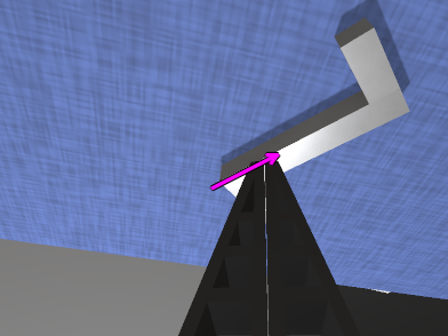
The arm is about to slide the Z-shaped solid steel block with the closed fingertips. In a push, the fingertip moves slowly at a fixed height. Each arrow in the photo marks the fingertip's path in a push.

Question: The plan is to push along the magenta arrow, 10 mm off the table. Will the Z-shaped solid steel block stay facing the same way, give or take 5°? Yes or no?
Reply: Yes
